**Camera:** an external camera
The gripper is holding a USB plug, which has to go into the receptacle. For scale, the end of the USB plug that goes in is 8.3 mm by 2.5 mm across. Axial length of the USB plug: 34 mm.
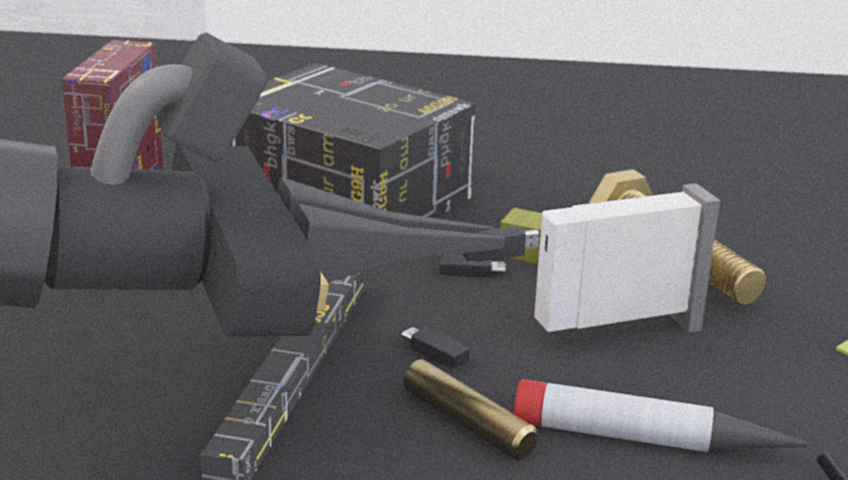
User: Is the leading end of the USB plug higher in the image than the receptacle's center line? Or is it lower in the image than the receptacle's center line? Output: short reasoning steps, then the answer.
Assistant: Tip at (536, 238), receptacle at (546, 243)
Gap along the axis ≈ 7.8 mm
Pushed straight in, it lands at (553, 236)
Its miss has a component of 6.0 px up in the image
Scale that way ≈ 2.27 px/mm
Offset = 6.0 / 2.27 = 2.6 mm
=> higher

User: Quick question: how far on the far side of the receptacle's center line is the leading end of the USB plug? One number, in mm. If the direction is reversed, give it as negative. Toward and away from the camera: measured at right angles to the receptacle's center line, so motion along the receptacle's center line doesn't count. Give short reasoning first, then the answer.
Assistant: Tip at (536, 238), receptacle at (546, 243)
Gap along the axis ≈ 7.8 mm
Pushed straight in, it lands at (553, 236)
Its miss has a component of 7.4 px towards the camera
Scale that way ≈ 0.94 px/mm
Offset = 7.4 / 0.94 = 7.9 mm
=> -7.9
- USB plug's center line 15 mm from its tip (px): (505, 242)
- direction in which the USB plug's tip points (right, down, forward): [0.94, -0.12, 0.32]
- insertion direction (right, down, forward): [0.94, -0.12, 0.32]
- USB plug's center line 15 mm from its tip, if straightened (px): (505, 242)
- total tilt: 0 degrees
